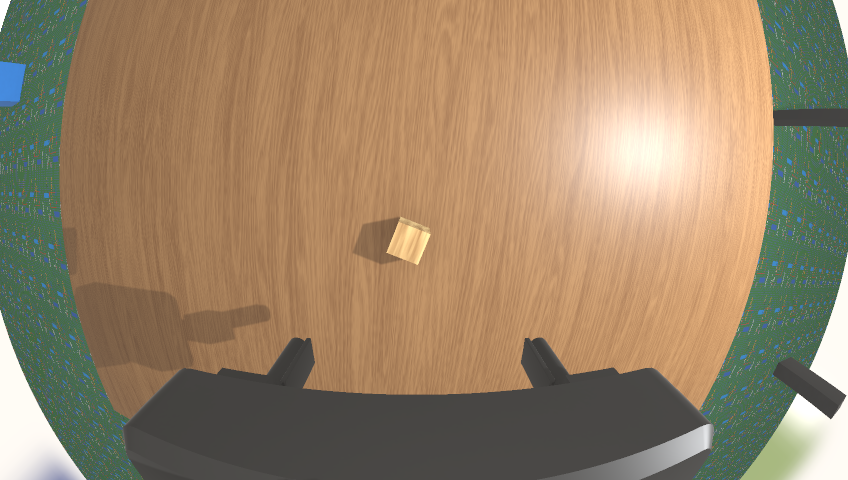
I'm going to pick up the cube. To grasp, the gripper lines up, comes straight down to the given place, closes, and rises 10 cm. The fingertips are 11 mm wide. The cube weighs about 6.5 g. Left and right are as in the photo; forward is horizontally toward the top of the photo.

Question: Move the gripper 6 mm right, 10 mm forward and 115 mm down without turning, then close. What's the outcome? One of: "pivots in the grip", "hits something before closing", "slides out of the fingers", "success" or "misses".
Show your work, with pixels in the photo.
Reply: Open fingertips: [369, 250] and [481, 250]
Their height above the table: 8 mm
Way in: clear.
The fingers overlap it by 14 mm from their tips.
Width at the pads: 22 mm
Once gripped, the pads press on it about 5° from head-on.
Weight: about 6.5 g
Center of mass: [408, 239], 8 mm horizontally from the middle of where it's gripped
The pads can hold that.
Answer: success

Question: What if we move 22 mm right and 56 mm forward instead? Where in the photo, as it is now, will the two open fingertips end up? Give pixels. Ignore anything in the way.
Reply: [361, 198] and [594, 203]

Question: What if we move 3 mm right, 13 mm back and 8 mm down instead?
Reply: [329, 366] and [518, 365]

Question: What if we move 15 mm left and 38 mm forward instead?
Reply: [261, 252] and [490, 253]

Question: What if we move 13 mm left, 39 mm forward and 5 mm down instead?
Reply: [271, 248] and [493, 249]
